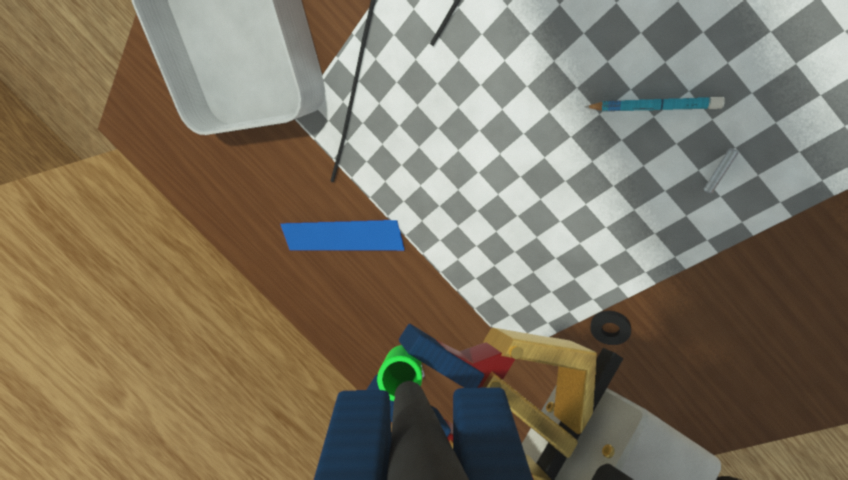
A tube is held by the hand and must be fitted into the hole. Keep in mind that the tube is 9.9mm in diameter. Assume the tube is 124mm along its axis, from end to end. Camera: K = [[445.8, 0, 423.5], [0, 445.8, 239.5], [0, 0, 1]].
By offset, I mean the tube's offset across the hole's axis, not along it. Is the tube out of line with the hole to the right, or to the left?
right

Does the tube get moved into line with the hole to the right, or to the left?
left

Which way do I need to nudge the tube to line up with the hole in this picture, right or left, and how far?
Left, 3.5 mm

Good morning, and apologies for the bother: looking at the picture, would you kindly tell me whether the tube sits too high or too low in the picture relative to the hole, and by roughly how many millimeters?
Too low, by 4.8 mm

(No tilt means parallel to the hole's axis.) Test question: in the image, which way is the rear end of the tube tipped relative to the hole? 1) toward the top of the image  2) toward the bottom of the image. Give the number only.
1

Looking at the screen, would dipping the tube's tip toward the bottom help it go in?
No

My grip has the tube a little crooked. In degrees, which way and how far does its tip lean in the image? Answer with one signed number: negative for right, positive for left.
3°
